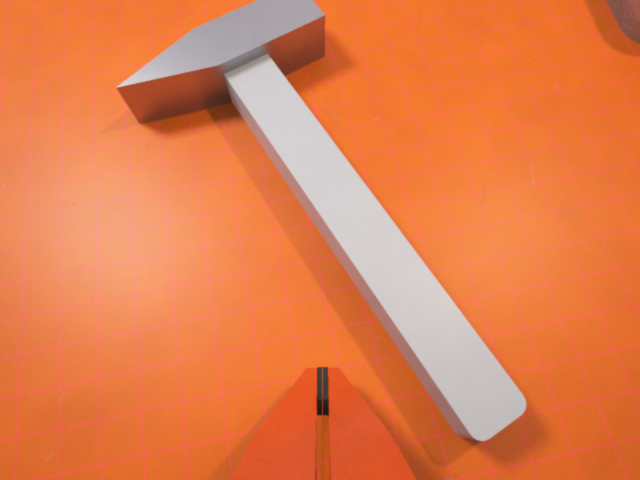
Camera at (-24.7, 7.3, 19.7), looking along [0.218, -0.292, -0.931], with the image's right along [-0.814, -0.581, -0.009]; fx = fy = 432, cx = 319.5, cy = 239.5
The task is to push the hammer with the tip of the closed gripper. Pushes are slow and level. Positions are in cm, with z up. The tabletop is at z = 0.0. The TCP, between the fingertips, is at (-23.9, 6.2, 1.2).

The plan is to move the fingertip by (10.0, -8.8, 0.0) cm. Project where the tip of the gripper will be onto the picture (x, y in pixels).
(263, 113)

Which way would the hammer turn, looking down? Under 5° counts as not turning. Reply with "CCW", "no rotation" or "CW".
CCW

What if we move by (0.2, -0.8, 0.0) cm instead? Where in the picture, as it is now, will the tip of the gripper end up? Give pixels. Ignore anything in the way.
(330, 355)
